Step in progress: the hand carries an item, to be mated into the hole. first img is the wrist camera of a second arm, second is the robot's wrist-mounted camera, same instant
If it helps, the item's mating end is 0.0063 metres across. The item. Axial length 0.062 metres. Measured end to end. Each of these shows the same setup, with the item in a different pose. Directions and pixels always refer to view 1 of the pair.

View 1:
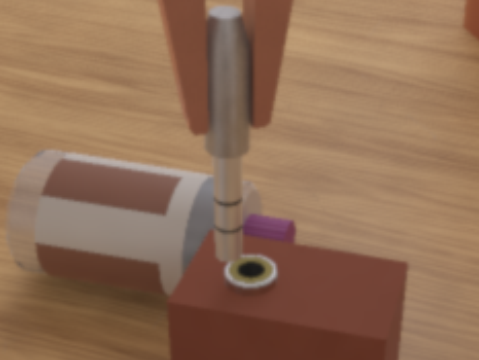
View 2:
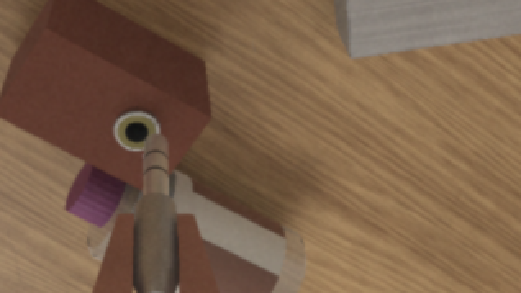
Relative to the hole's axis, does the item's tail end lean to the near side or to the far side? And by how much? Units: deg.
0.0°
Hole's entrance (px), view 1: [251, 269]
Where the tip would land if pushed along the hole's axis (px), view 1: [229, 273]

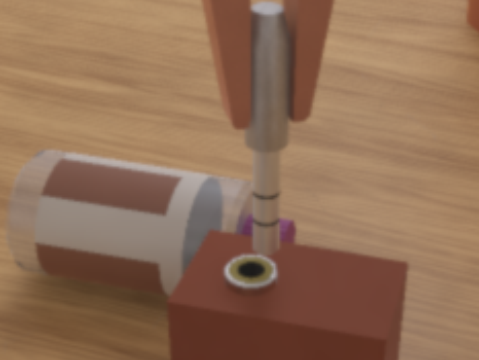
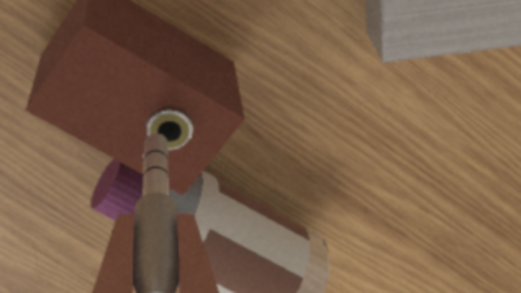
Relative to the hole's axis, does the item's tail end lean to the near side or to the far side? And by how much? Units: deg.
0.0°
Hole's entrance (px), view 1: [251, 269]
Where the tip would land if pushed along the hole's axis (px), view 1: [265, 266]

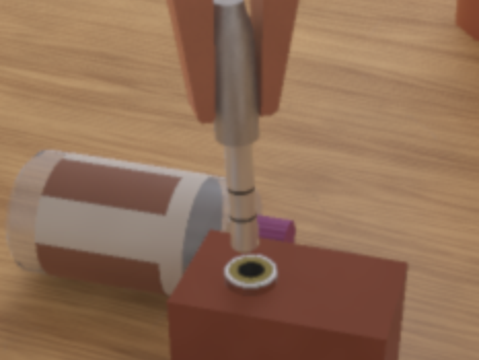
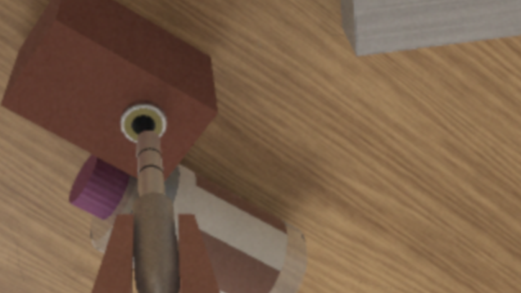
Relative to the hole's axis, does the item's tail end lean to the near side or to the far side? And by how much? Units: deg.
0.8° to the far side
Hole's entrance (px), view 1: [251, 269]
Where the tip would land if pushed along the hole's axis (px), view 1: [245, 270]

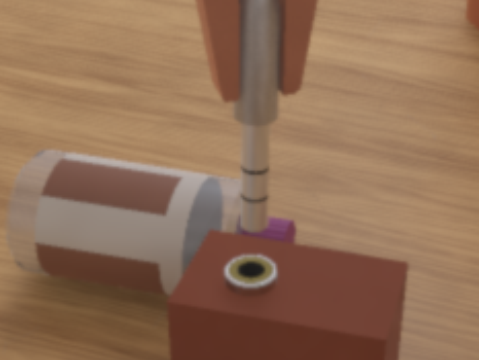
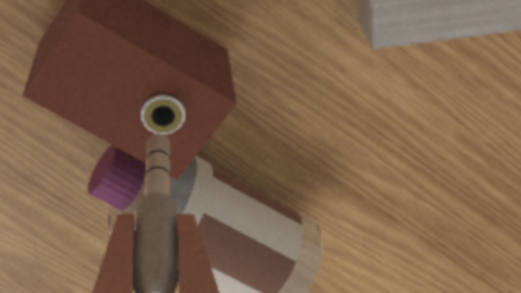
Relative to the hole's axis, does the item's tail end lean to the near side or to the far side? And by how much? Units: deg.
0.2° to the far side
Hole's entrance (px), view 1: [251, 269]
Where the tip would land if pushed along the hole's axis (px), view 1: [254, 265]

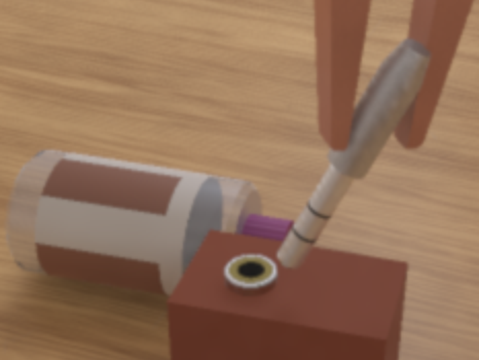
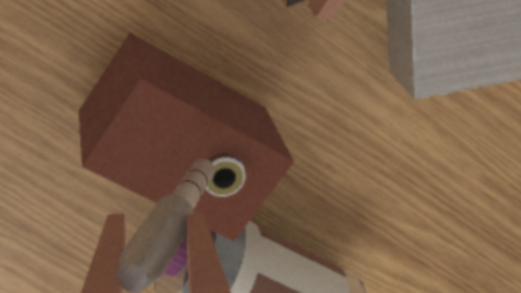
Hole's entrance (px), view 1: [251, 269]
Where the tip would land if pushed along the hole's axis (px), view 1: [287, 281]

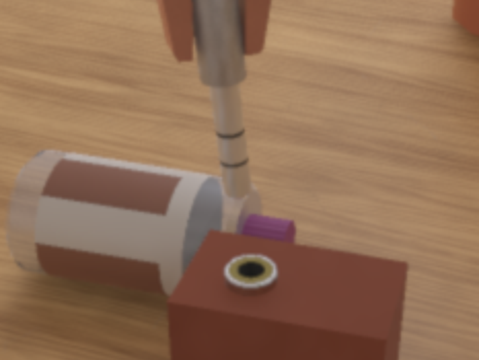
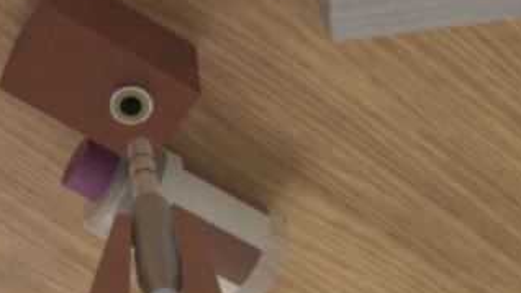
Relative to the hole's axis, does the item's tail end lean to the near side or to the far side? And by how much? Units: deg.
1.5° to the near side
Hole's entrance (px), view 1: [251, 269]
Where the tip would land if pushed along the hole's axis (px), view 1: [239, 270]
